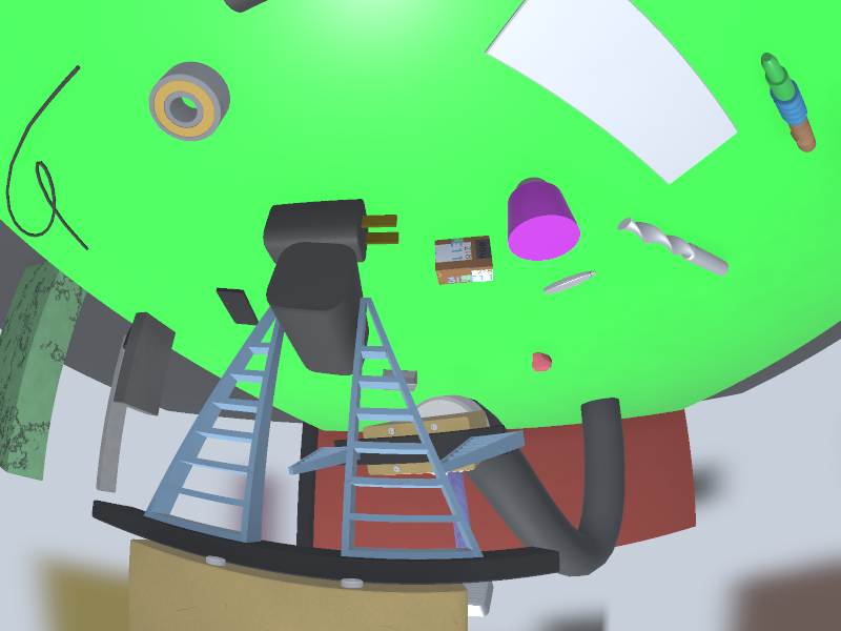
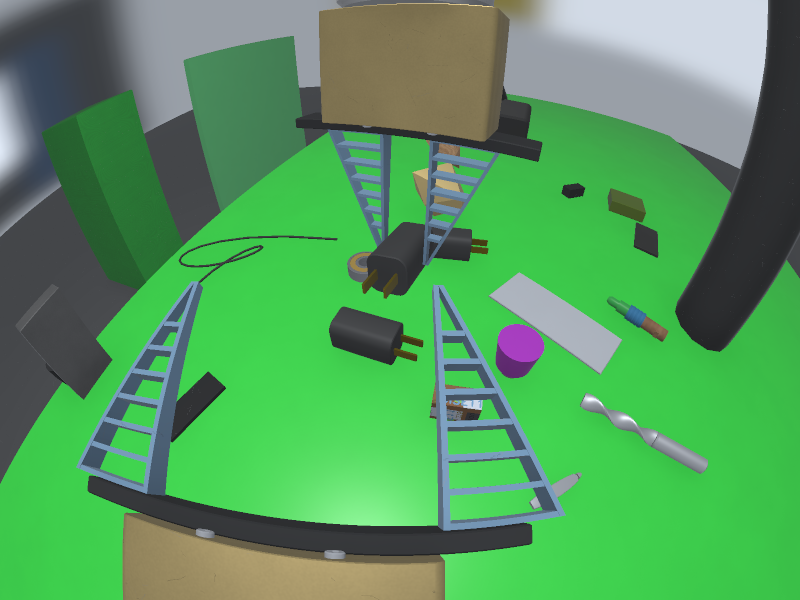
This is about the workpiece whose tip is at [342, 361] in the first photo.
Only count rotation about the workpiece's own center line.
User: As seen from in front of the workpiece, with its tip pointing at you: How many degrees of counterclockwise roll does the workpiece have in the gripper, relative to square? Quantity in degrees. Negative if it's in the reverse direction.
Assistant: 5
